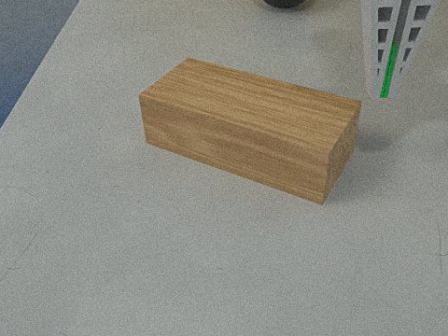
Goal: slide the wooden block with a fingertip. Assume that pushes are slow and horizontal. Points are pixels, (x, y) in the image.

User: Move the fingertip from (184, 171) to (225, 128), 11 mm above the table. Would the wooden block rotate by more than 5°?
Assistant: Yes
